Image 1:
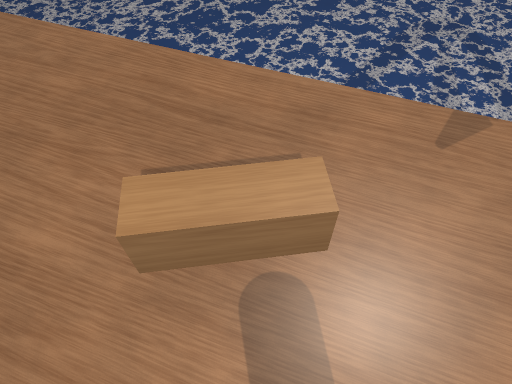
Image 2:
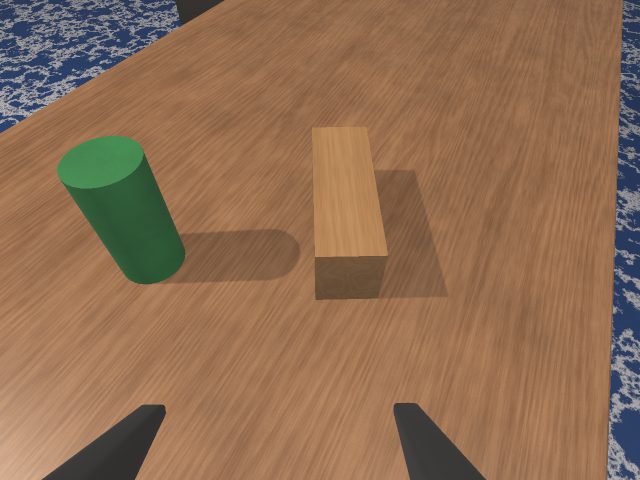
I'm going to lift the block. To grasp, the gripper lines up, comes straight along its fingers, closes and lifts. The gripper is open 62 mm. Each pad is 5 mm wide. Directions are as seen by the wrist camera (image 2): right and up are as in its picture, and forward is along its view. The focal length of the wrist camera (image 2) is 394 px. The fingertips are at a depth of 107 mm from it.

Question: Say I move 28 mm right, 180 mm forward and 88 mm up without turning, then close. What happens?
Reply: It's held firmly, and lifts cleanly.
